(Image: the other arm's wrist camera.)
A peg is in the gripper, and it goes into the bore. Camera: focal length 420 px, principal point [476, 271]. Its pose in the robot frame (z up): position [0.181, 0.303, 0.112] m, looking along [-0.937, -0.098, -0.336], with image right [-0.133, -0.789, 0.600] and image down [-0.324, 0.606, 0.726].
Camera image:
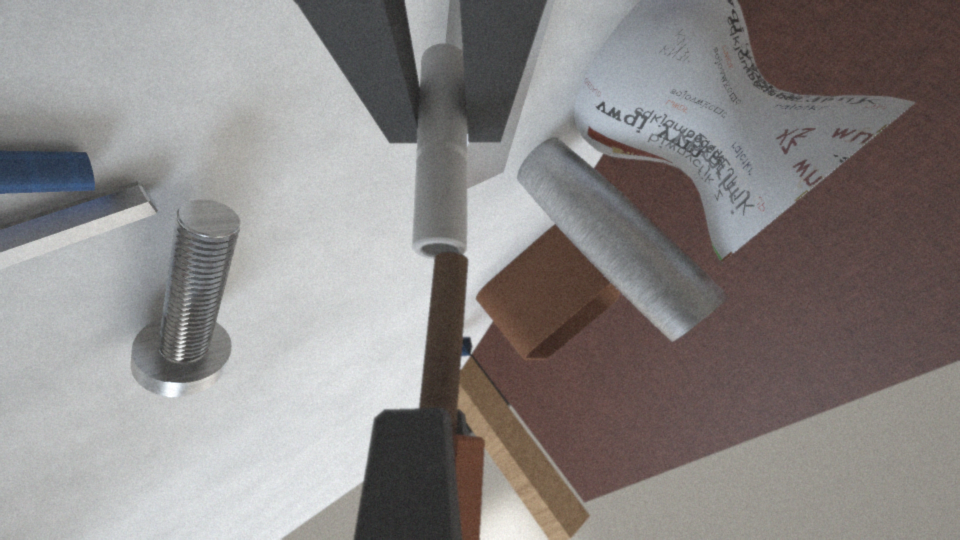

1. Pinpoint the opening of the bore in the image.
[439, 250]
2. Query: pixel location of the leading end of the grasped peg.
[451, 257]
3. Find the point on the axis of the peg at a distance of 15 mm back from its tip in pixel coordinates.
[444, 340]
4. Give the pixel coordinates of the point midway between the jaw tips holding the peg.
[428, 409]
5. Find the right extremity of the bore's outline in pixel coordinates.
[457, 251]
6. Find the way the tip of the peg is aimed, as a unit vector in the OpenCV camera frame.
[0.06, -0.94, 0.34]
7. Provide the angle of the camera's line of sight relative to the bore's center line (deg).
68
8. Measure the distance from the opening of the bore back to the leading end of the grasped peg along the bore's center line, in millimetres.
0.3
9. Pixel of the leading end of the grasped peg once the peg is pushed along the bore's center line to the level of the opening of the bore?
[451, 255]
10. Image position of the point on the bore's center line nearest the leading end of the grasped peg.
[439, 252]
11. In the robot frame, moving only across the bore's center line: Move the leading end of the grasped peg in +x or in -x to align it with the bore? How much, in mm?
2.8 mm +x
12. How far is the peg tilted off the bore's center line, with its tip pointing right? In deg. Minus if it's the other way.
+4
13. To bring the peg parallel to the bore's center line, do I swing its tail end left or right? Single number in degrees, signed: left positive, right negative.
-4
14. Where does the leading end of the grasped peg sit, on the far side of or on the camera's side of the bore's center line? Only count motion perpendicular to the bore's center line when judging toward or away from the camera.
Far side
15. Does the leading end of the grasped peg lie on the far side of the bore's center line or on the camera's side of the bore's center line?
Far side
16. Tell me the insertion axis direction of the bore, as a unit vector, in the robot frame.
[0.00, -0.60, -0.80]
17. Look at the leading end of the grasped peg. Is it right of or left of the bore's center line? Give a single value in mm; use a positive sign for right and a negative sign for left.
+2.2
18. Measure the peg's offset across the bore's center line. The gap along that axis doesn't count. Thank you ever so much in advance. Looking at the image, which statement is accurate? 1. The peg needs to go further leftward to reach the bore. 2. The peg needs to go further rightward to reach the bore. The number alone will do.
1
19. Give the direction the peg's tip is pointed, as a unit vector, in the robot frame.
[-0.03, -0.65, -0.76]
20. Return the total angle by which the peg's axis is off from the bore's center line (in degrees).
4
